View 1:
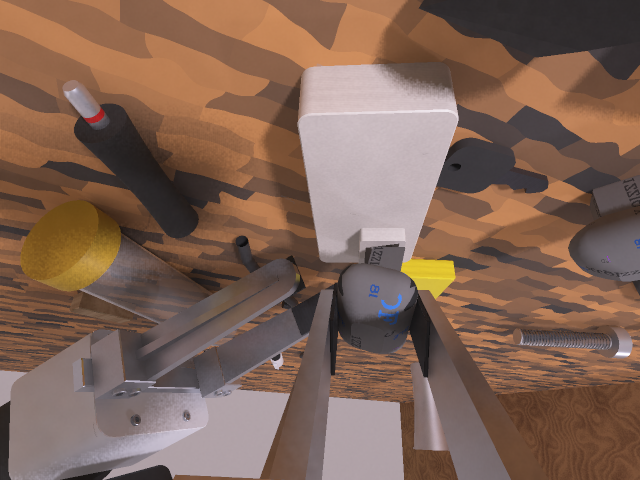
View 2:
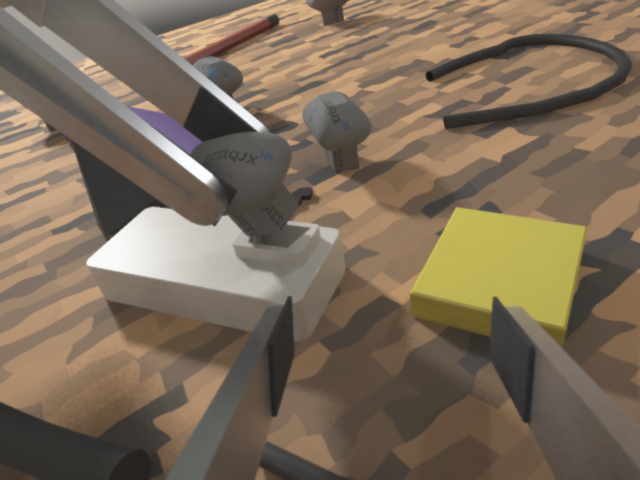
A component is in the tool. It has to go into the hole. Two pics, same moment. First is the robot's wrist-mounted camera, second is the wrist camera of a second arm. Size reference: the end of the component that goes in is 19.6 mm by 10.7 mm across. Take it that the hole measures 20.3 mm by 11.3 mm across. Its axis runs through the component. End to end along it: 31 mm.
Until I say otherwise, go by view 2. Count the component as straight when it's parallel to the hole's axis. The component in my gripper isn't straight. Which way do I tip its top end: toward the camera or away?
Away from the camera.
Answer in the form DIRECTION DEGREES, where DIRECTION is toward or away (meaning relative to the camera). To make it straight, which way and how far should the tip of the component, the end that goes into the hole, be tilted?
toward 4
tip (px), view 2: (269, 222)
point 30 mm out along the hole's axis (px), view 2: (253, 148)
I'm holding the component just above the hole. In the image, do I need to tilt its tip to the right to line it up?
No
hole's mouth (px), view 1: (380, 256)
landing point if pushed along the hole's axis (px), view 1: (386, 253)
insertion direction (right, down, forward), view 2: [0.15, 0.79, 0.59]
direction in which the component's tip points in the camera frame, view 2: [0.48, 0.61, 0.63]
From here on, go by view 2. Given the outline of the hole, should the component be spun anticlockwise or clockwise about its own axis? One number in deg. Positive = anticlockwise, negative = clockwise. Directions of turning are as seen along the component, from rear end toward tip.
-1
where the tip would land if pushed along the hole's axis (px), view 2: (271, 230)
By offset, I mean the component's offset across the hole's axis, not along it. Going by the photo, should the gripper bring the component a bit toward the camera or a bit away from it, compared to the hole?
A bit toward the camera, 2.9 mm.
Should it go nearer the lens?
Yes
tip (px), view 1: (386, 261)
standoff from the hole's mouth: 3.1 mm
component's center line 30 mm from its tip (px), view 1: (367, 335)
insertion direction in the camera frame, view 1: [0.03, -0.89, 0.46]
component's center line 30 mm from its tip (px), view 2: (211, 153)
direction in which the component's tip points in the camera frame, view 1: [0.30, -0.71, 0.64]
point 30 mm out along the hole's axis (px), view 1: (384, 339)
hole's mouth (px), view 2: (275, 234)
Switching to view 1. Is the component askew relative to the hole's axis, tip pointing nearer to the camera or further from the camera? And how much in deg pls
further, 17 degrees
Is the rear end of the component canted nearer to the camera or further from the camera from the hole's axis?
nearer
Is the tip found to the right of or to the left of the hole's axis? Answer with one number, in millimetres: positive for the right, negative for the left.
2.1
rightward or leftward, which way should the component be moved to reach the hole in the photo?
leftward
